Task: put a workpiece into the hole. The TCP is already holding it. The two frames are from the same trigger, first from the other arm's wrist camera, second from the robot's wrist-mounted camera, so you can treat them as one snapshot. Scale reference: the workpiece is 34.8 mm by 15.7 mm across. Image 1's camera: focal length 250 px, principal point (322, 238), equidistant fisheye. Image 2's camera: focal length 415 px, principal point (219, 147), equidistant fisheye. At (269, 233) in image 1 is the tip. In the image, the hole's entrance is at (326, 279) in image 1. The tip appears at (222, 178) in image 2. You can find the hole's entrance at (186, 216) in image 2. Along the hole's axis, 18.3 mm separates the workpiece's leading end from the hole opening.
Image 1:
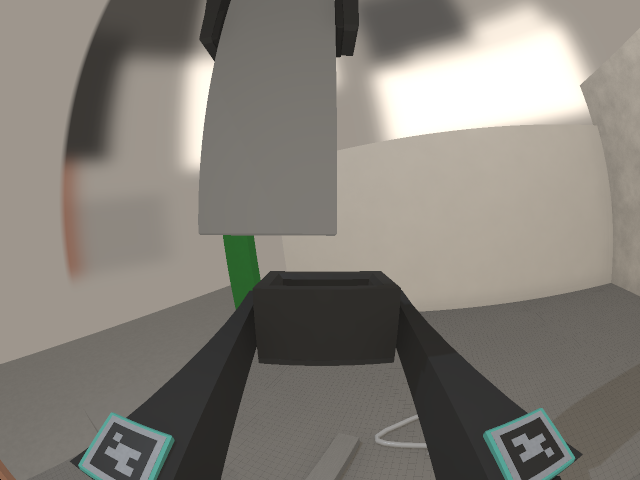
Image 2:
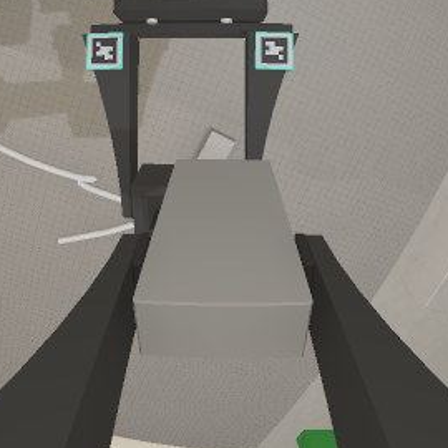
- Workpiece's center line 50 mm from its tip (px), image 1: (276, 69)
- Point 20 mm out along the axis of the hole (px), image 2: (183, 239)
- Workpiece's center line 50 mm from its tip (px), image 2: (222, 246)
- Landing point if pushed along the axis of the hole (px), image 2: (222, 162)
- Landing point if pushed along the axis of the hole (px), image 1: (271, 299)
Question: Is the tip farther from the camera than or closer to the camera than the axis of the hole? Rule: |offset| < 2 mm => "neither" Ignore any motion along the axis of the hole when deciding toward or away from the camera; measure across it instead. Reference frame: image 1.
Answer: Closer
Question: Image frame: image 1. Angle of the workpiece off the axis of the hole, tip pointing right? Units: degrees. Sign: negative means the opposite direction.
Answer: 0
